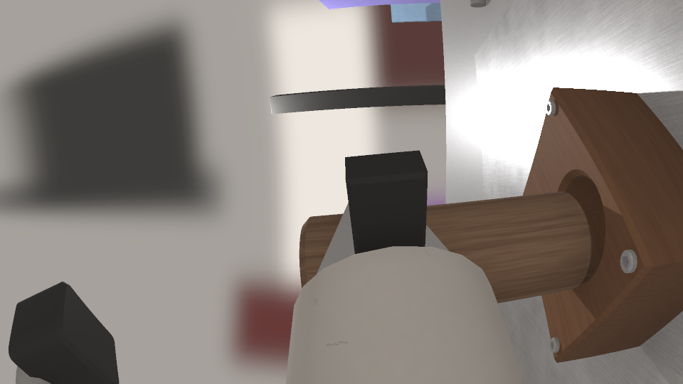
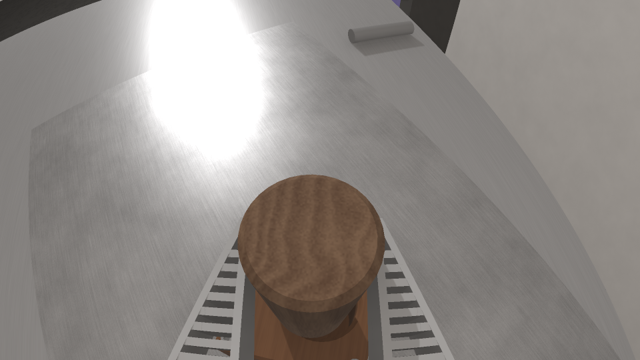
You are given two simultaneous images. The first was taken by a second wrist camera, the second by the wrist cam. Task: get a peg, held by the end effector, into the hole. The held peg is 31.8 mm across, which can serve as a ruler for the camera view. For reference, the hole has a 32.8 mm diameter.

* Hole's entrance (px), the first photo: (576, 226)
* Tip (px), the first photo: (569, 239)
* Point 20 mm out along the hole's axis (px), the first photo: (521, 230)
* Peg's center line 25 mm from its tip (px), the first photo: (501, 250)
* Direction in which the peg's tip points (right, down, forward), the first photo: [0.99, -0.09, -0.06]
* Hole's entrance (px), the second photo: (321, 301)
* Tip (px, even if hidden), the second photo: (311, 302)
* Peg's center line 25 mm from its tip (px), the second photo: (311, 291)
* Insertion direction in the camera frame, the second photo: [-0.03, 0.59, 0.81]
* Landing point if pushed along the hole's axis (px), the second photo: (311, 303)
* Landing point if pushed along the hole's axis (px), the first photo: (573, 239)
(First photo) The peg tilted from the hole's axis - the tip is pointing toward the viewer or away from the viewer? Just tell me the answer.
Away
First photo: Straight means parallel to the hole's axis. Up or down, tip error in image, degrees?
Up 4.2°
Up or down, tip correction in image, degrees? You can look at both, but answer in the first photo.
Down 4.2°
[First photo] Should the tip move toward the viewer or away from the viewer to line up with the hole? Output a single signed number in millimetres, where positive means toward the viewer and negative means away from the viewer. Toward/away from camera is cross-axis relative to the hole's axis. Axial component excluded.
2.5
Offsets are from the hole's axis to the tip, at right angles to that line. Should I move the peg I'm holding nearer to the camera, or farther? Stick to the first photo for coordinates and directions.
I should move it nearer.
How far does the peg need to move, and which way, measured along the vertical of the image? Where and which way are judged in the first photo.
4.0 mm toward the top
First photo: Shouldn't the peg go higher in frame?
Yes
